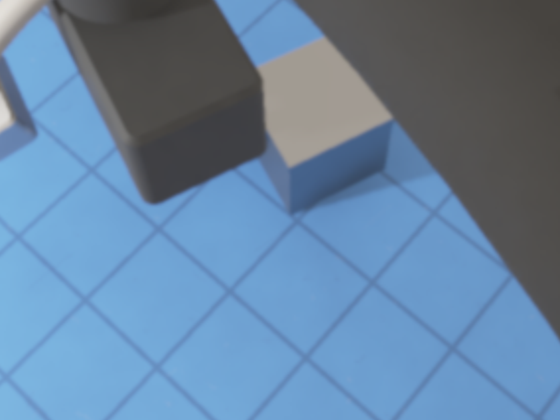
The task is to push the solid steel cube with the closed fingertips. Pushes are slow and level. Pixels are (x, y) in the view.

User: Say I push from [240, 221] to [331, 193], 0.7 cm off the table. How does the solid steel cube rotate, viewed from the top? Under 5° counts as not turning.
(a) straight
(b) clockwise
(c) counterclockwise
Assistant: c
